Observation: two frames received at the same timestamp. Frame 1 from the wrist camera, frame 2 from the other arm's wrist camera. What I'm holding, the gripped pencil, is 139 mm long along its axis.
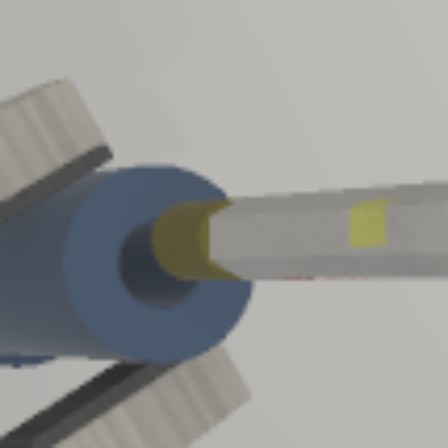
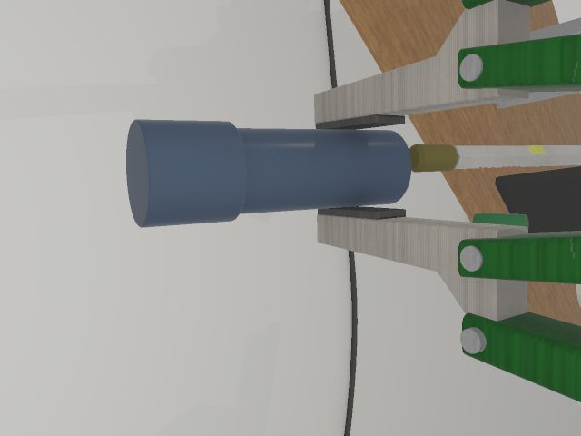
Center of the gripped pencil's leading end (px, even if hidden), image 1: (185, 241)
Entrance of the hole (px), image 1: (161, 264)
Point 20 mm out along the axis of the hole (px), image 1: (240, 262)
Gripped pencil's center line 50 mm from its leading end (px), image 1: (420, 230)
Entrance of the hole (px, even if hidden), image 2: (387, 167)
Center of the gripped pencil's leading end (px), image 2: (412, 158)
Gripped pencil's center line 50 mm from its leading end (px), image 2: (535, 156)
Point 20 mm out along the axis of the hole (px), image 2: (443, 165)
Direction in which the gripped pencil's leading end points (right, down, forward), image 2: [-0.88, 0.06, -0.46]
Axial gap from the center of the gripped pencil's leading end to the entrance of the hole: 0.90 cm
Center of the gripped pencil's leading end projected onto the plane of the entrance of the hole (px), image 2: (386, 158)
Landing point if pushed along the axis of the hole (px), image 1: (152, 243)
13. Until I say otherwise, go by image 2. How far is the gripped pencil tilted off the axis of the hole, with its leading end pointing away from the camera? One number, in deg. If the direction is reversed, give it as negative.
0
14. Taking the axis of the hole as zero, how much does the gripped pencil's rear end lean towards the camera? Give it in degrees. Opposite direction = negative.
0
